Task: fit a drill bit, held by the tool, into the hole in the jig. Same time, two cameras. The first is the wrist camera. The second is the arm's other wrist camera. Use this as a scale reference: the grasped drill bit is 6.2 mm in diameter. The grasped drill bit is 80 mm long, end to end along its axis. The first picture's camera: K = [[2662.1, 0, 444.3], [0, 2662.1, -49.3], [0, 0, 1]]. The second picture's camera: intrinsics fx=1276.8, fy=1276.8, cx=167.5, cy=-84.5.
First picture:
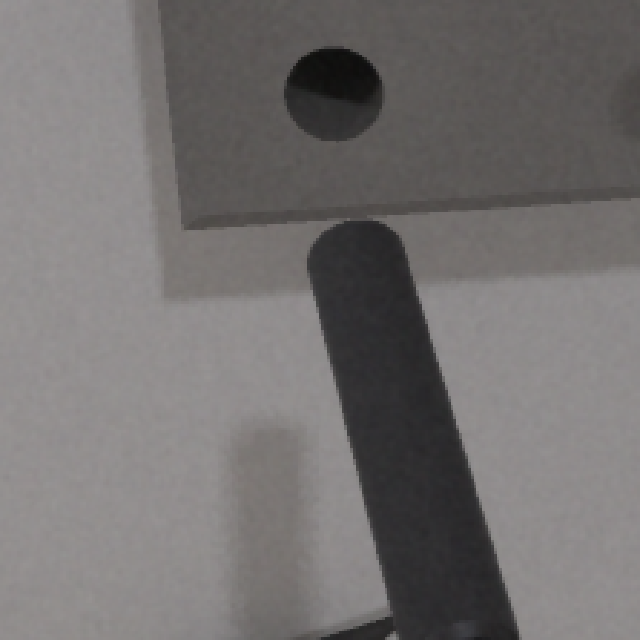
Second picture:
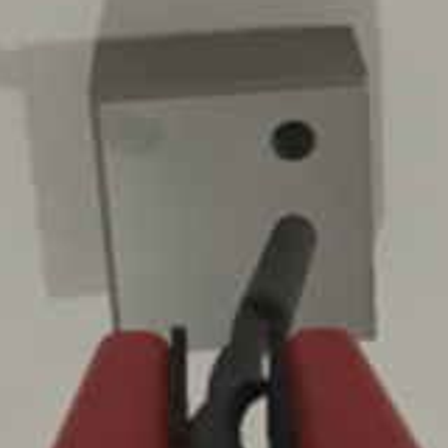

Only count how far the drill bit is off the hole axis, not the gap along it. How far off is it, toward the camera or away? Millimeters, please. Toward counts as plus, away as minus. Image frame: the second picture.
+1.4 mm
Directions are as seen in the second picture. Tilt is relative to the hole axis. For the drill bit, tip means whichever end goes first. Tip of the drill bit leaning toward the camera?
No
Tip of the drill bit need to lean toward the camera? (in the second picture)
Yes
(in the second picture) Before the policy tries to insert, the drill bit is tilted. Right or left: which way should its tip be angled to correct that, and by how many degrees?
Left, 8 degrees
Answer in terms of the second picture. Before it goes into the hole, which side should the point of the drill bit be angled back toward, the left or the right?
It should be angled back toward the left.
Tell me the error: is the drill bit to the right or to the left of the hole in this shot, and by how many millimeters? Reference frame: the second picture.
To the left, 2.3 millimeters
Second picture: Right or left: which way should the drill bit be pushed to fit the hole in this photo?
It should be pushed to the right.
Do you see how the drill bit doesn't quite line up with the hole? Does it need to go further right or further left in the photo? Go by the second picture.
It needs to go further right.
